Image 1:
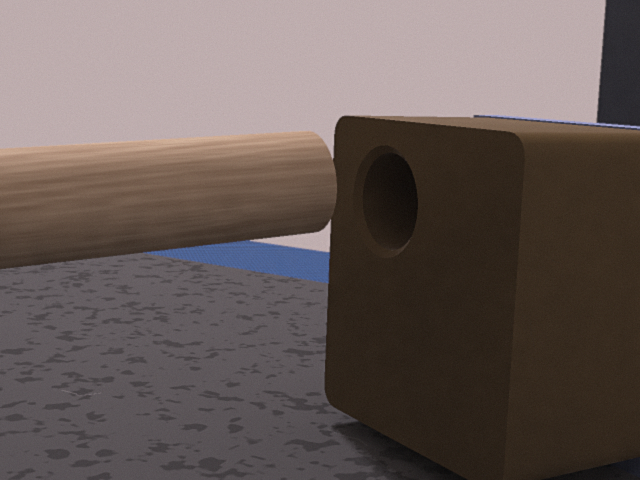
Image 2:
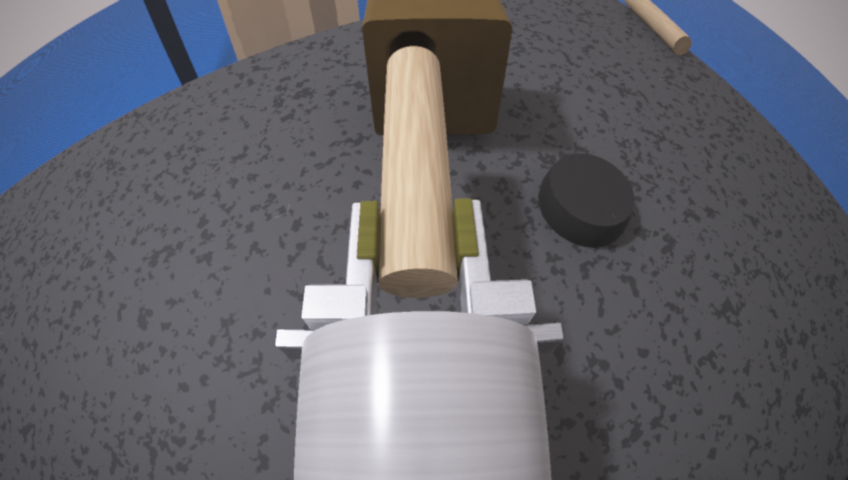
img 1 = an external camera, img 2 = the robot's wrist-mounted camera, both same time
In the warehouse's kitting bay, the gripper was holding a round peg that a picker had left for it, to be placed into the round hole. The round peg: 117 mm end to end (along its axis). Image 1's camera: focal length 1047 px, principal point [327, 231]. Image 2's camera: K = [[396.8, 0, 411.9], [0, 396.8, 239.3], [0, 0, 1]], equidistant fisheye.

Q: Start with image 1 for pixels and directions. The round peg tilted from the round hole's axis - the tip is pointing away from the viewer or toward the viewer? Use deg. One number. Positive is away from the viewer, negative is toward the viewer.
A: -1
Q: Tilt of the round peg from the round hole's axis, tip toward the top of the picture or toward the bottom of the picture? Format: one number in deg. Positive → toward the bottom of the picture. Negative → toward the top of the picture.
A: -3
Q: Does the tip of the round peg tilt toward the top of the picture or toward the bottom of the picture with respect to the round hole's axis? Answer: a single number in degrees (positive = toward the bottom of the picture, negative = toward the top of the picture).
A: -3
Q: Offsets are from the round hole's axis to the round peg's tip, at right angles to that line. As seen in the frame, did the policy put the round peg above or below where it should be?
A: Above
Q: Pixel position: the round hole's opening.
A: [384, 201]
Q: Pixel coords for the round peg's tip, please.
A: [309, 181]
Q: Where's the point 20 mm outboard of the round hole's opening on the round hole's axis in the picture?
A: [322, 204]
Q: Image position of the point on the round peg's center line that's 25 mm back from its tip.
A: [224, 189]
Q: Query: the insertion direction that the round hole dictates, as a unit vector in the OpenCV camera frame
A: [0.85, -0.05, 0.53]
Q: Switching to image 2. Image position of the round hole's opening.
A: [412, 53]
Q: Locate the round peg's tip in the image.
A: [413, 67]
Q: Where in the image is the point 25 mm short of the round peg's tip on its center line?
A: [414, 98]
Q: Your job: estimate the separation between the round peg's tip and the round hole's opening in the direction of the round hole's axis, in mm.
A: 24
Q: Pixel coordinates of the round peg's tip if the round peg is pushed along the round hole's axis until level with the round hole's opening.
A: [412, 44]
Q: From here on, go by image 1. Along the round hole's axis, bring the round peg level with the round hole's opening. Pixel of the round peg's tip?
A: [385, 180]
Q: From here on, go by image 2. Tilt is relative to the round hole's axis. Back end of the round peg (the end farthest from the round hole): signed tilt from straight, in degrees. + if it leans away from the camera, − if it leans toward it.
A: 3°
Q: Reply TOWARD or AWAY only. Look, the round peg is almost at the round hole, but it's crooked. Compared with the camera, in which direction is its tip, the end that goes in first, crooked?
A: TOWARD
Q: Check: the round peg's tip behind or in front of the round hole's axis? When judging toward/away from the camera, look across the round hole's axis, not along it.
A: In front
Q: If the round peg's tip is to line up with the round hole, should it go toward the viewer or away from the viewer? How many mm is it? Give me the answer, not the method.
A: 6 mm away
